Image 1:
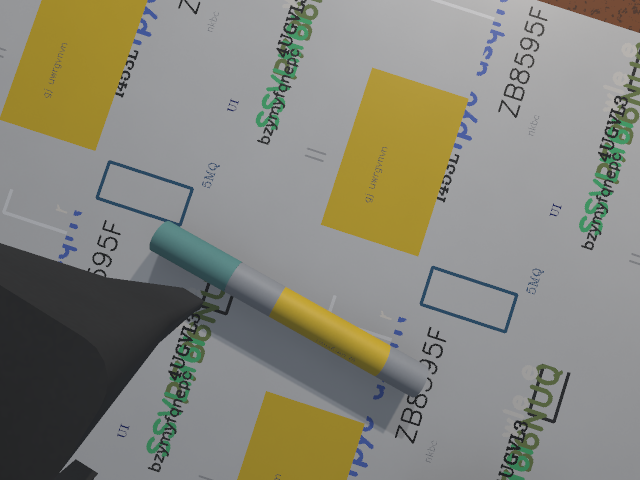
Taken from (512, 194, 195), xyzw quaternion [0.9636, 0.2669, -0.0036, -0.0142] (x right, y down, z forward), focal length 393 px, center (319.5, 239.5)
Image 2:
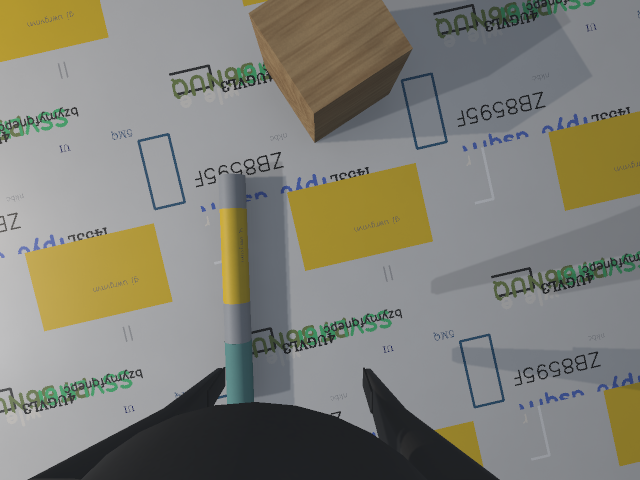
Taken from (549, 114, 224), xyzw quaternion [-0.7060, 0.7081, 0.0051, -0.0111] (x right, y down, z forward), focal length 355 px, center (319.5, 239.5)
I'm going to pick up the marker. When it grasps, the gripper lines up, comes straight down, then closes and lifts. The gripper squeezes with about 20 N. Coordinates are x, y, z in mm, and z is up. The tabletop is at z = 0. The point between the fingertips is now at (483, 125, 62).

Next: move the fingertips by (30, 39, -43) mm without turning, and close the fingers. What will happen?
The fingers miss it, and close on air.

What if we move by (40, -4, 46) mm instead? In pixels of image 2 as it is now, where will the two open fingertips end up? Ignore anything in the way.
(200, 312) and (392, 313)

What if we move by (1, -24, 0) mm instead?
(277, 374) and (413, 375)

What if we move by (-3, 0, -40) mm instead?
(243, 353) and (353, 353)

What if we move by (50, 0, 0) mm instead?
(224, 268) and (362, 269)
